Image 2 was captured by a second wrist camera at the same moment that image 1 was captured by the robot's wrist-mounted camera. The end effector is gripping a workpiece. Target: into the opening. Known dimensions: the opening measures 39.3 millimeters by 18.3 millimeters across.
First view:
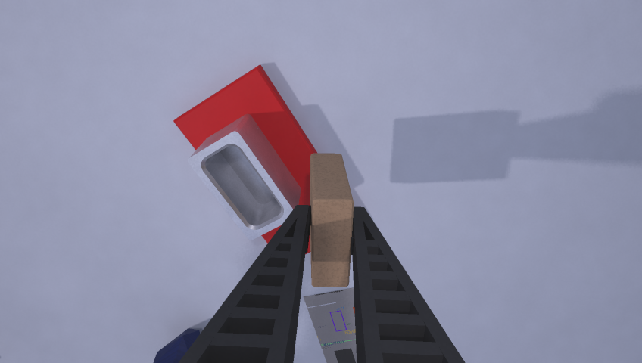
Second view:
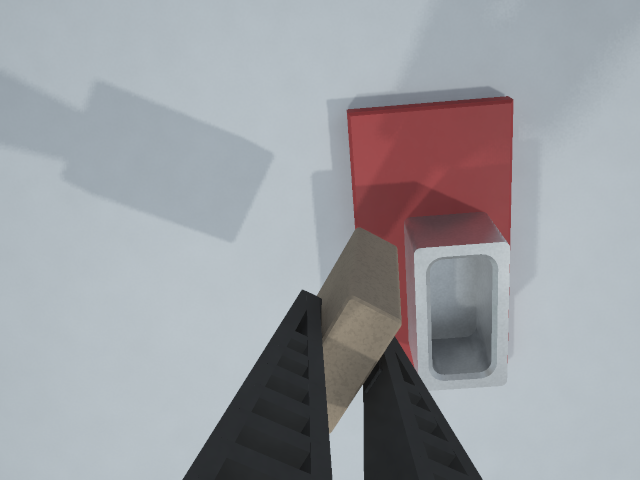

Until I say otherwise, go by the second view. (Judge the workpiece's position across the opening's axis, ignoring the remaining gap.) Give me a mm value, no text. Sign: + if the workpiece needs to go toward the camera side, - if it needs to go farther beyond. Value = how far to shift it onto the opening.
-22
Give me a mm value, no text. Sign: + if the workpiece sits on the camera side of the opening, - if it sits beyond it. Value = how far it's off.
22
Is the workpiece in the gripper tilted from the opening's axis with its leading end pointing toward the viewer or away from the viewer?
away
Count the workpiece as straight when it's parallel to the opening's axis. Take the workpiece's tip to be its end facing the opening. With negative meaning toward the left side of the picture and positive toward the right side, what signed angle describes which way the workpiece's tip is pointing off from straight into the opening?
+4°
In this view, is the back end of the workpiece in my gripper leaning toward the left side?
Yes
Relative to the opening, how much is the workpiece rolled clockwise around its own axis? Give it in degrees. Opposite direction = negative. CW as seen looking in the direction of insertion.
32
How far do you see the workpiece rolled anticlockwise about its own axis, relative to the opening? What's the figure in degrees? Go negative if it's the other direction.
-32
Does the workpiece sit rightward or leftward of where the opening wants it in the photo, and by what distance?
Leftward, 30 mm
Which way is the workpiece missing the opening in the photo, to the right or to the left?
It's missing it to the left.
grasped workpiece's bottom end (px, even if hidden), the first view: (325, 190)
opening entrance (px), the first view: (243, 188)
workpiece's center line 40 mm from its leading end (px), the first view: (331, 239)
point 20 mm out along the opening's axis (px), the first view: (233, 210)
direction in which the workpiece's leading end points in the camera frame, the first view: [-0.04, -0.40, 0.91]
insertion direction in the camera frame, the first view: [0.04, -0.42, 0.91]
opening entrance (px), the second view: (462, 320)
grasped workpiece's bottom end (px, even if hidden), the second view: (348, 285)
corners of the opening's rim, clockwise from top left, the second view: (430, 262), (493, 257), (492, 374), (433, 378)
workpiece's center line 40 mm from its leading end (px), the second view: (340, 358)
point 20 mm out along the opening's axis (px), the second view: (476, 355)
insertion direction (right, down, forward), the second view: [0.00, -0.36, 0.93]
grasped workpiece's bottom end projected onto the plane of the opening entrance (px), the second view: (348, 277)
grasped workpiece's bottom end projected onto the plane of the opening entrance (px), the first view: (325, 184)
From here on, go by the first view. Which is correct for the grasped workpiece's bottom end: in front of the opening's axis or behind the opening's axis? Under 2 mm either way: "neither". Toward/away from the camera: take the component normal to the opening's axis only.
in front
